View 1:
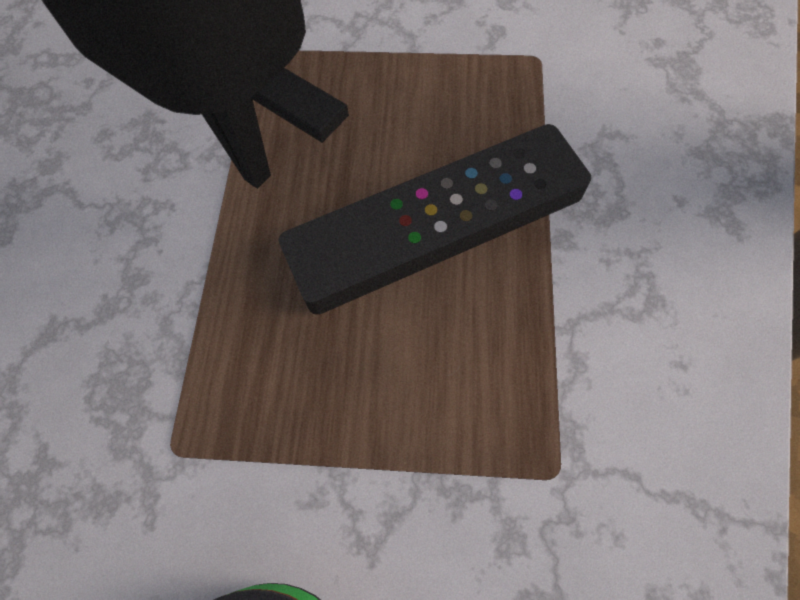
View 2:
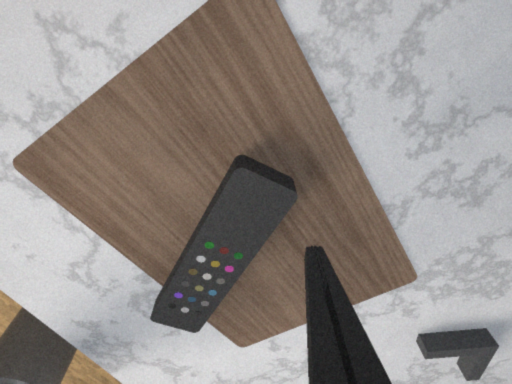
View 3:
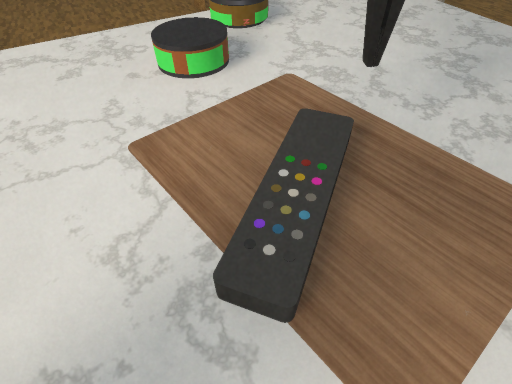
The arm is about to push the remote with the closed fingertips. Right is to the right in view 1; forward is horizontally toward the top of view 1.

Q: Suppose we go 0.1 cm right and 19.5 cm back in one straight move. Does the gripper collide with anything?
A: No
